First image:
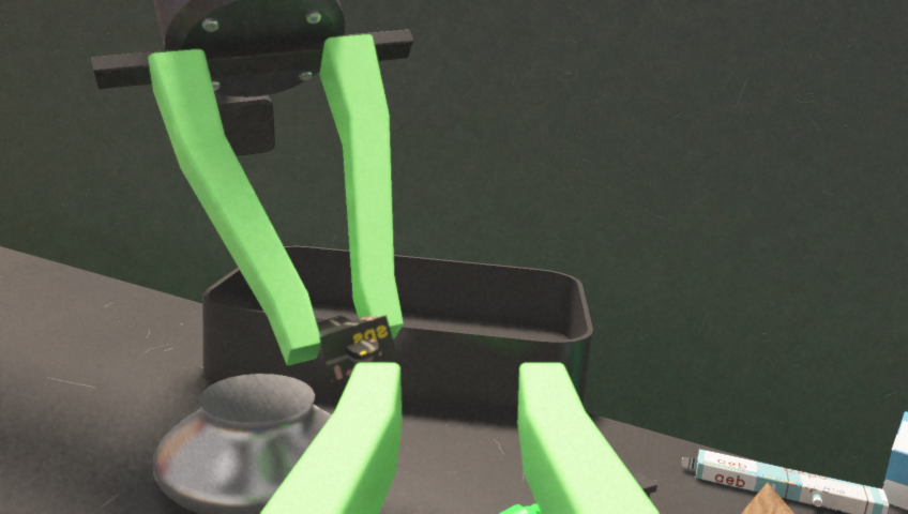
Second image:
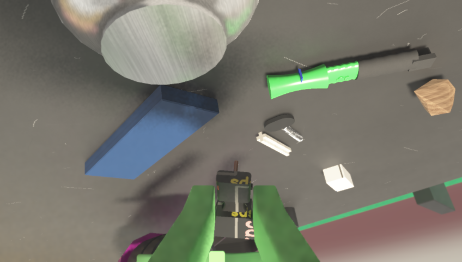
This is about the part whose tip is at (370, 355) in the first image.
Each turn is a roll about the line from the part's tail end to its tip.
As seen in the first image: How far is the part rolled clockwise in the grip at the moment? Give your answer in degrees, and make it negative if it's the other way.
-5
